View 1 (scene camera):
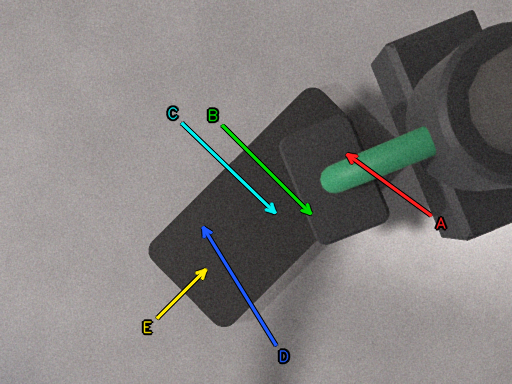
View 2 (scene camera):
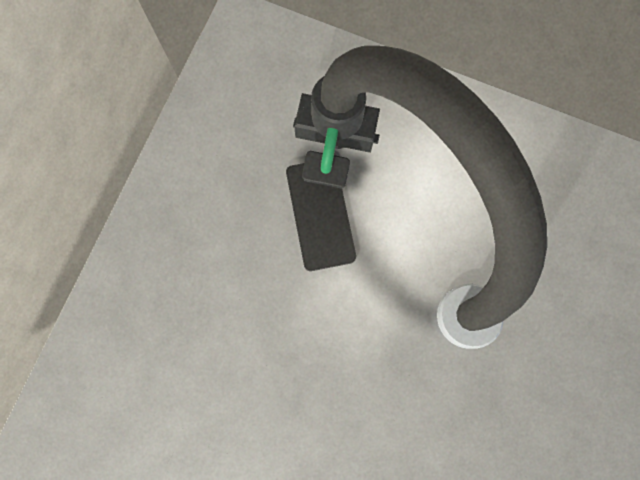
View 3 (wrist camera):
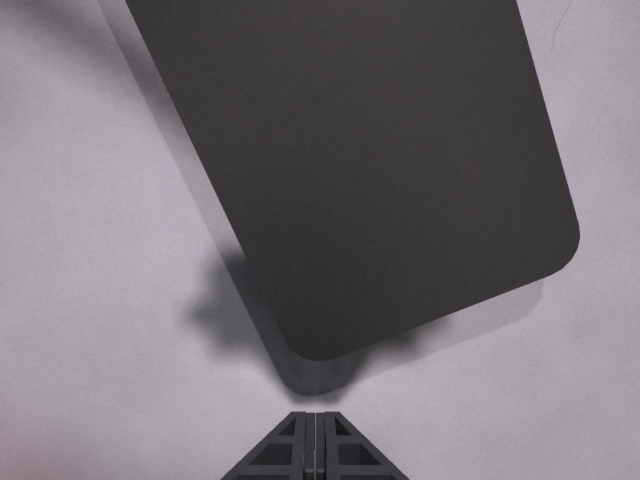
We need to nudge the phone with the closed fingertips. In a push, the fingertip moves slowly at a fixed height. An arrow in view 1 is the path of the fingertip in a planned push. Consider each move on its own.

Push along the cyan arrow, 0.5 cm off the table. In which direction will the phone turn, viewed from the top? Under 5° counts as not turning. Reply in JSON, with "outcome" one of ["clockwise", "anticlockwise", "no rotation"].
{"outcome": "no rotation"}

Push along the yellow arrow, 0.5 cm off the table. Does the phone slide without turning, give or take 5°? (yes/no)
yes

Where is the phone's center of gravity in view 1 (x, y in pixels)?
[268, 206]
